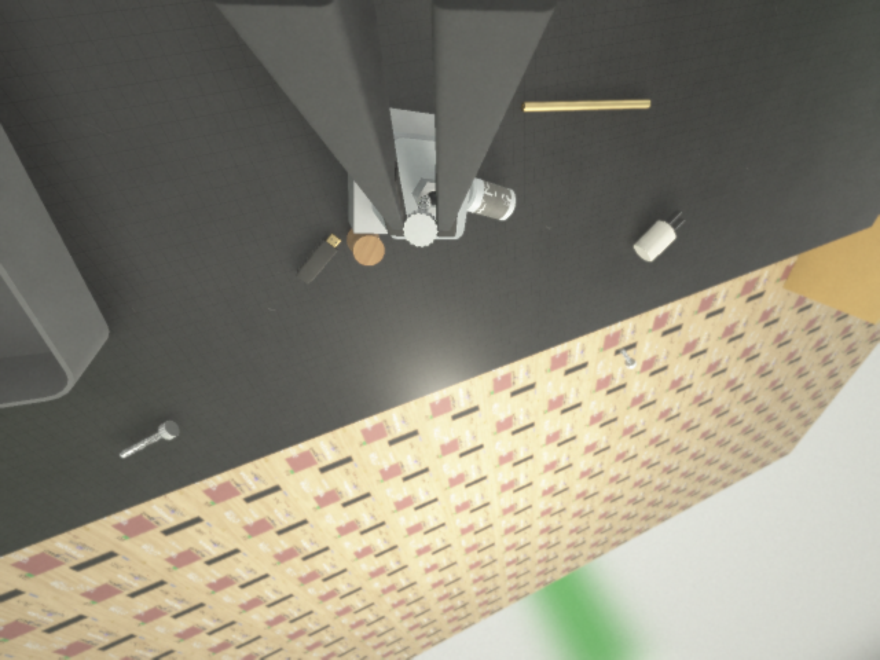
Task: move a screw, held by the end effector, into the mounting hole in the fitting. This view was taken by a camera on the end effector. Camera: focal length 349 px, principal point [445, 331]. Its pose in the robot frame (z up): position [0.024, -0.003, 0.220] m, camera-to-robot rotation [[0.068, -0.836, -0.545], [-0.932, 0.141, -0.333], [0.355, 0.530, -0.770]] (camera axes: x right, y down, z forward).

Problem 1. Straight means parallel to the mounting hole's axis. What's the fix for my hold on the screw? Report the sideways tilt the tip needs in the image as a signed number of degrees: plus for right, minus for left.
-21°

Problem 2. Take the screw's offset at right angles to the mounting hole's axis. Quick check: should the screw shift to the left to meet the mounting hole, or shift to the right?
It should shift to the right.

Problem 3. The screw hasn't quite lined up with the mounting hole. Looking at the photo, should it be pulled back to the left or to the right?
It should be pulled back to the right.

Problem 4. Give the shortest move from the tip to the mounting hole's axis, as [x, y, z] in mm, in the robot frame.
[0.5, -5.7, 0.0]

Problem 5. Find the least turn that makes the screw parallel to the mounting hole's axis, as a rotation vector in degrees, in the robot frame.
[21, 3, 0]

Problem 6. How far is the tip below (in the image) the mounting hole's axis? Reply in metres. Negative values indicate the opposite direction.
0.000

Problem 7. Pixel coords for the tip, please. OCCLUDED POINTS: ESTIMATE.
[425, 201]

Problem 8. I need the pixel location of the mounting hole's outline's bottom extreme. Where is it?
[434, 206]

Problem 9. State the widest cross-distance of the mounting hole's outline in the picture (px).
15 px

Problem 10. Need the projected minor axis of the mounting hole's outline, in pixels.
13 px

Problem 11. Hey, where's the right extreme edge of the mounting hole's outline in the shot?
[440, 198]

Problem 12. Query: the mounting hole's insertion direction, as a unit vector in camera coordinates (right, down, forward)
[-0.36, -0.53, 0.77]

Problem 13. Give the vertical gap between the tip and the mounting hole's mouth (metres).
0.003 m

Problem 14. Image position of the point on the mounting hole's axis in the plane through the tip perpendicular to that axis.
[435, 200]

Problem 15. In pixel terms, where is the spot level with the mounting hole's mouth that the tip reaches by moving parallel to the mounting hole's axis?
[423, 199]

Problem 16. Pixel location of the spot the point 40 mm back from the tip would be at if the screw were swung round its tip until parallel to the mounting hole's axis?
[454, 223]
